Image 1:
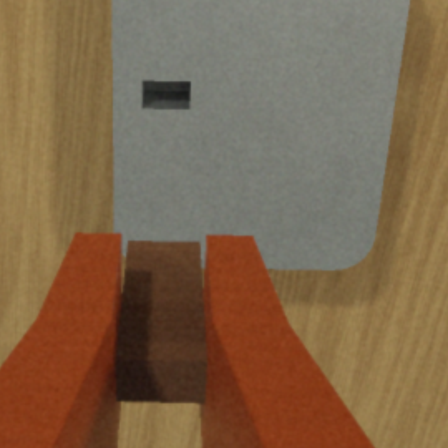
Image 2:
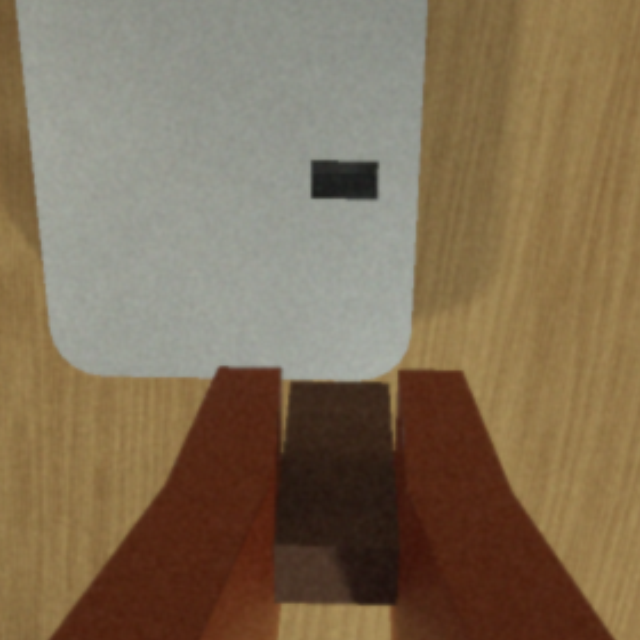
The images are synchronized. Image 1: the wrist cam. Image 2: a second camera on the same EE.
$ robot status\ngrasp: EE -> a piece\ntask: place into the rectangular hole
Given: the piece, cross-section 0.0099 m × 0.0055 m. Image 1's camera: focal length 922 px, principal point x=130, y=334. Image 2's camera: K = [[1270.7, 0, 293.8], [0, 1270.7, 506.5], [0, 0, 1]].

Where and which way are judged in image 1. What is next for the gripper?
It's lined up and straight, so slide it straight in.
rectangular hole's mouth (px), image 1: x=166, y=95
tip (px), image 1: x=163, y=259
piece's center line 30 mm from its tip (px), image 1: x=160, y=378
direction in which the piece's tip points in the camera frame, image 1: [0.04, -0.51, 0.86]
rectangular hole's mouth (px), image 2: x=344, y=180
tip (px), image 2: x=339, y=406
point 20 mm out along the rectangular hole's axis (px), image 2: x=344, y=220
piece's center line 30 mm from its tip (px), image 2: x=336, y=571
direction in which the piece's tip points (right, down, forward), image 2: [0.04, -0.51, 0.86]
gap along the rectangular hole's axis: 80 mm
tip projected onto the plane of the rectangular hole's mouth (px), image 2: x=343, y=179
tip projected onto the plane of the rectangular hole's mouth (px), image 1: x=166, y=95
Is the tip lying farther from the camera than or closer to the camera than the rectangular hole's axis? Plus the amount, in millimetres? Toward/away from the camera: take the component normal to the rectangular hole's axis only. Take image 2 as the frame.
0 mm
